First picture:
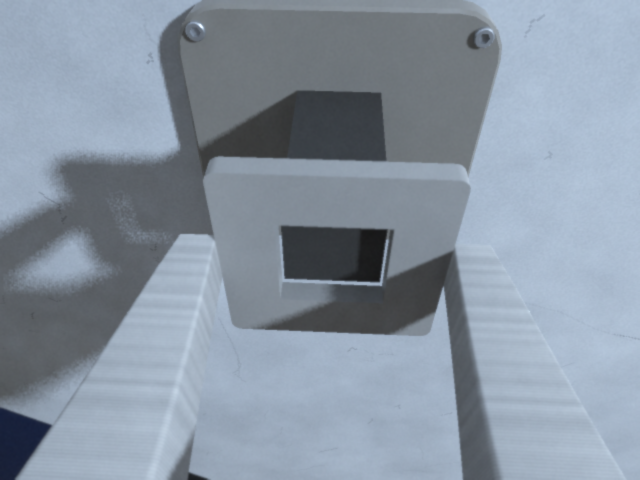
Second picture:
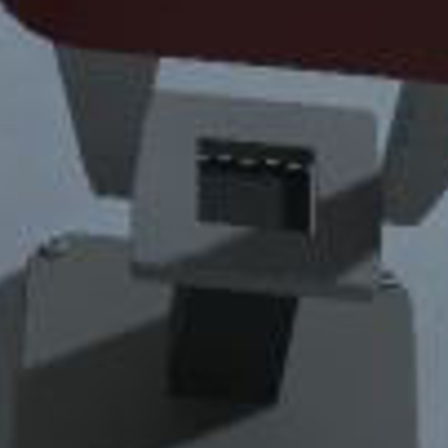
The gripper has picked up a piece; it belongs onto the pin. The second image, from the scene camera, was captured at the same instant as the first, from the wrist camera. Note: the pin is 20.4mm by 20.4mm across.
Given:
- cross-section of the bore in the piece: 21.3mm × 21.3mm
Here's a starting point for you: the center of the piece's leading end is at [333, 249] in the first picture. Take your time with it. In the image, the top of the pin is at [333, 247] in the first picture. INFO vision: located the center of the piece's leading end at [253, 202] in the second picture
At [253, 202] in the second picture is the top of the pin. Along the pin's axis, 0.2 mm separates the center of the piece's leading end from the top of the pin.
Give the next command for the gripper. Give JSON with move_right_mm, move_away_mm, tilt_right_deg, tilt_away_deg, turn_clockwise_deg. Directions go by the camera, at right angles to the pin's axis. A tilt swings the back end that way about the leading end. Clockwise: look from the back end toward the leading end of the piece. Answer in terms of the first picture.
{"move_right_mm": 0.0, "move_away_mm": -0.4, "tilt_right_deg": 0, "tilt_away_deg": 0, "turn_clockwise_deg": 0}
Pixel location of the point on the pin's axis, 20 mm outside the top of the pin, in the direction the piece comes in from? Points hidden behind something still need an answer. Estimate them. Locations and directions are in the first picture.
[330, 331]
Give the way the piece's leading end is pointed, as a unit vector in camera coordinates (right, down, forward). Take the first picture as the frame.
[0.05, -0.72, 0.69]
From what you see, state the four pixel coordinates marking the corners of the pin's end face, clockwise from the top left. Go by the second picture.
[197, 156], [309, 167], [310, 248], [195, 237]
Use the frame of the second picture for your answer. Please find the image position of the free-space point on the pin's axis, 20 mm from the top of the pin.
[268, 124]
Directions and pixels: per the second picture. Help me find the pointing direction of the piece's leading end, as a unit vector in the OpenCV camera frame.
[-0.04, 0.70, 0.71]
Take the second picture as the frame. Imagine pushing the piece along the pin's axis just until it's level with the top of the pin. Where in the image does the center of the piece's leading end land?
[253, 203]
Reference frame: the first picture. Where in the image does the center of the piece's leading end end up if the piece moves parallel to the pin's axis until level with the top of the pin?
[333, 248]
